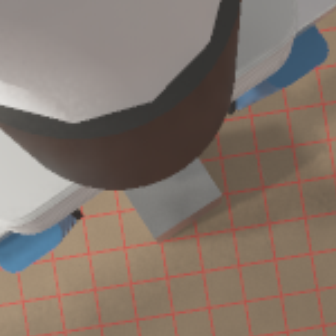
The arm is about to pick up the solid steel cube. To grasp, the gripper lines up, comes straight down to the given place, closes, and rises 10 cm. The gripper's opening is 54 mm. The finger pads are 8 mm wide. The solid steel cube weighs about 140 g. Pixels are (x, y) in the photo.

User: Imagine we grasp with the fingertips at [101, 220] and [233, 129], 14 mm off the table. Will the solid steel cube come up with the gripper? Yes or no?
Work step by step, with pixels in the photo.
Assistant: Way in: clear.
The fingers overlap it by 12 mm from their tips.
Width at the pads: 26 mm
Once gripped, the pads press on it head-on.
Weight: about 140 g
Center of mass: [168, 187], 3 mm horizontally from the middle of where it's gripped
The pads can hold that.
Answer: Yes
